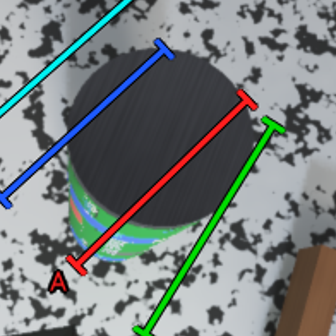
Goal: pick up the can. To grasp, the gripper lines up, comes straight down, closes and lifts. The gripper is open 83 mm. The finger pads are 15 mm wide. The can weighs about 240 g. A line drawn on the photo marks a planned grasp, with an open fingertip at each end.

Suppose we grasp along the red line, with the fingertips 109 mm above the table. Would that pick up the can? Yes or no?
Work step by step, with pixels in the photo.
Open fingertips: [76, 265] and [247, 99]
Way in: clear.
The fingers overlap it by 25 mm from their tips.
Width at the pads: 52 mm
Once gripped, the pads press on it about 5° from head-on.
Weight: about 240 g
Center of mass: [129, 190], 9 mm horizontally from the middle of where it's gripped
The pads can hold that.
Answer: Yes
